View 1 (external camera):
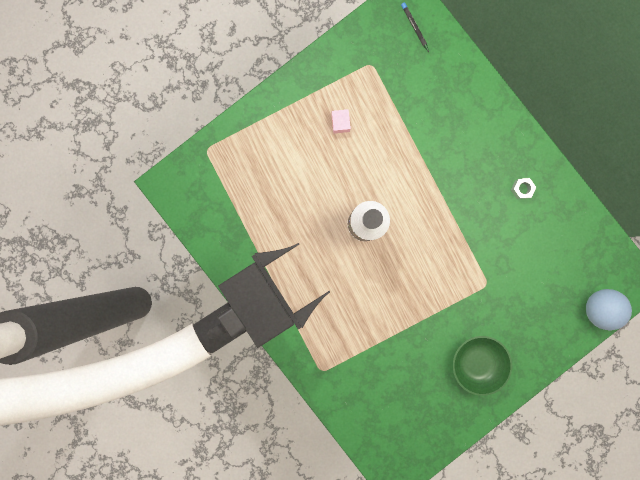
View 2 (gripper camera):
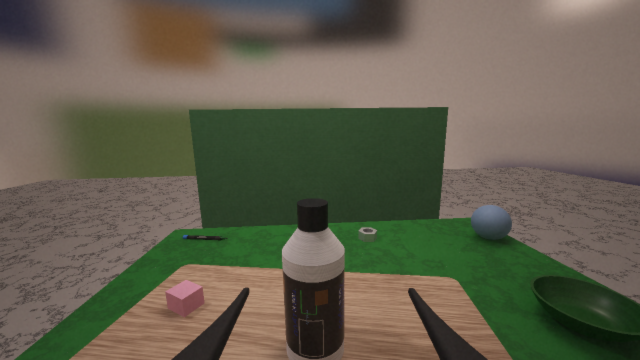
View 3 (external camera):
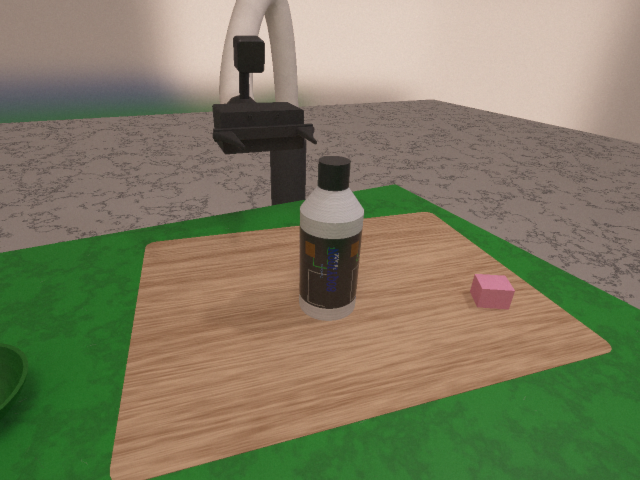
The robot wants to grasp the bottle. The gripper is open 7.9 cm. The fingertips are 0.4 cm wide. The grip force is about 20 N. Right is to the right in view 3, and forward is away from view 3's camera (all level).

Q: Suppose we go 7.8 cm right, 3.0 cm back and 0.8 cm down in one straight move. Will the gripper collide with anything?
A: No
